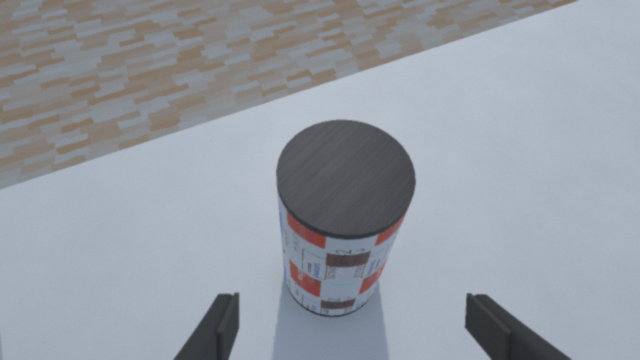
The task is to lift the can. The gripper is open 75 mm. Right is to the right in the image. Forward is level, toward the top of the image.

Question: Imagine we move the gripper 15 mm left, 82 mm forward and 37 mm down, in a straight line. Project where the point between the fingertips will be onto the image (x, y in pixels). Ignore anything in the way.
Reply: (309, 171)

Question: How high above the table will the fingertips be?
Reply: 108 mm

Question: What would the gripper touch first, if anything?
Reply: The can

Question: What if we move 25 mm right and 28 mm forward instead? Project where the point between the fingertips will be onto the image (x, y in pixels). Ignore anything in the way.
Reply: (416, 234)

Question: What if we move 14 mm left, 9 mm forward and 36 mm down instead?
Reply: (310, 315)
